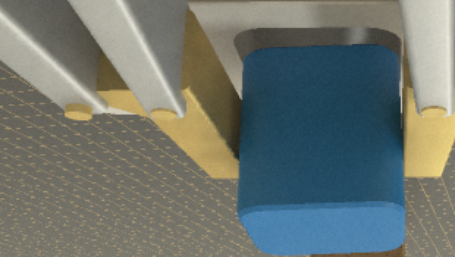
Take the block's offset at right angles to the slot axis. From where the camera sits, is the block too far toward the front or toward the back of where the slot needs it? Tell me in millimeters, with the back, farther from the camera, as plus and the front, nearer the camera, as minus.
+3.0 mm

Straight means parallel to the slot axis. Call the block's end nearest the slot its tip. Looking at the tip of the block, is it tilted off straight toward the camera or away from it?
Away

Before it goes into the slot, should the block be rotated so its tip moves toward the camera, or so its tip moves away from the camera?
It should be rotated so its tip moves toward the camera.

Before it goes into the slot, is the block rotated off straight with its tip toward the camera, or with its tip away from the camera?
It's rotated with its tip away from the camera.

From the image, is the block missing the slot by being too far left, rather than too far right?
No
